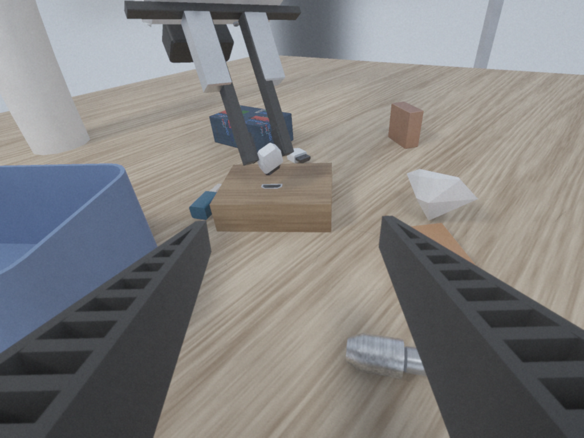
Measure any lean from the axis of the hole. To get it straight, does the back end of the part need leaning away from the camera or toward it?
Away from the camera
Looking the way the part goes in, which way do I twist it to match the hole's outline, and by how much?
Clockwise, 41°
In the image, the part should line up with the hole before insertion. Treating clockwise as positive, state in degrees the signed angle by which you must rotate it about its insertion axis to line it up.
+41°
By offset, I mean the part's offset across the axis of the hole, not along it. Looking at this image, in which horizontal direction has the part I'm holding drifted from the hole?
To the right.
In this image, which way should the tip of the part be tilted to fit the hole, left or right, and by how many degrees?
Left, 5 degrees
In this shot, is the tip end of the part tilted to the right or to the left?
It's tilted to the right.
